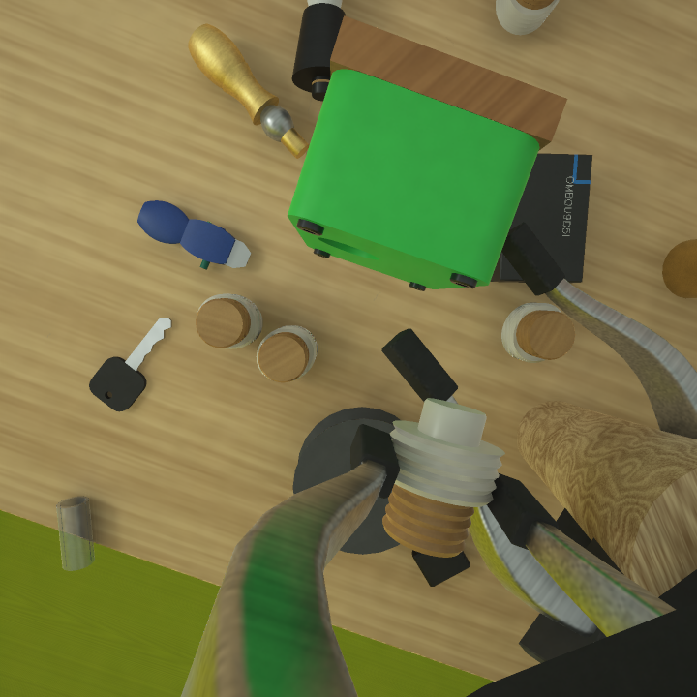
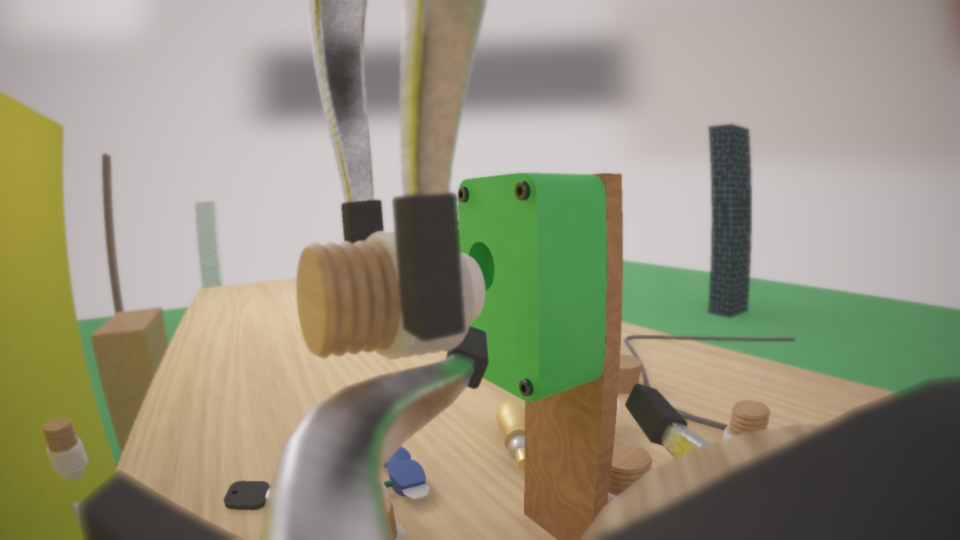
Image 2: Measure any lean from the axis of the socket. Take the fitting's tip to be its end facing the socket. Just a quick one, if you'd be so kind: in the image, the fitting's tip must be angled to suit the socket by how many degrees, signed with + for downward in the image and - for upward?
-3°

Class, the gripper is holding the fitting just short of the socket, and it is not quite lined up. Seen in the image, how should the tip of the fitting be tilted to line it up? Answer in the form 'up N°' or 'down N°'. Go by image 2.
up 3°

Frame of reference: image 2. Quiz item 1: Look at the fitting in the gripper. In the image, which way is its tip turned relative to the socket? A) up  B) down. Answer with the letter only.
B

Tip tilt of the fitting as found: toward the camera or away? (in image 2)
As found, the tip is tilted 5° away from the camera.

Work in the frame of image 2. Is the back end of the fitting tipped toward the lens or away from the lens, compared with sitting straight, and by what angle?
Toward the lens, 5°

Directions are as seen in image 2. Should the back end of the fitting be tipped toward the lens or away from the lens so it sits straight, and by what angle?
Away from the lens, 5°

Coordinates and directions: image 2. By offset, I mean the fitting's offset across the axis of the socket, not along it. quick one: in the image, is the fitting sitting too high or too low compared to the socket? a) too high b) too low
b

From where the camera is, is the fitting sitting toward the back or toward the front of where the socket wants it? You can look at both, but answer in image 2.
front

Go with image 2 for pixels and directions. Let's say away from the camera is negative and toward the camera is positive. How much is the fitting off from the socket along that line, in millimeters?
+40.4 mm
